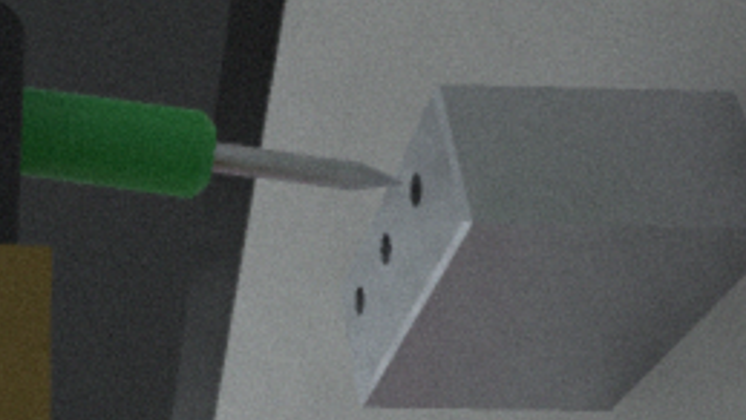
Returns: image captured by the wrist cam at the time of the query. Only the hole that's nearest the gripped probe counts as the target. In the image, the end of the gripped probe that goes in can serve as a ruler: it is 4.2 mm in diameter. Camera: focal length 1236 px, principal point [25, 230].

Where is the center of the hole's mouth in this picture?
[415, 190]
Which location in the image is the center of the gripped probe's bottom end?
[401, 182]
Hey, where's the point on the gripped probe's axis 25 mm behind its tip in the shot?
[225, 158]
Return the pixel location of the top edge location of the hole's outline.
[416, 172]
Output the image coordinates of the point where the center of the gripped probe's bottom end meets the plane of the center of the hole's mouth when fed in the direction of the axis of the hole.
[418, 182]
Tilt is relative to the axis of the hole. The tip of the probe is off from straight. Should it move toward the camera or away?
away
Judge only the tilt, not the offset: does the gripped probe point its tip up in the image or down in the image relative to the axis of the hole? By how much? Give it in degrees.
7 deg down
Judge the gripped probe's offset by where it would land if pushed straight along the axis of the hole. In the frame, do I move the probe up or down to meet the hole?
down
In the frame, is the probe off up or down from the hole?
up
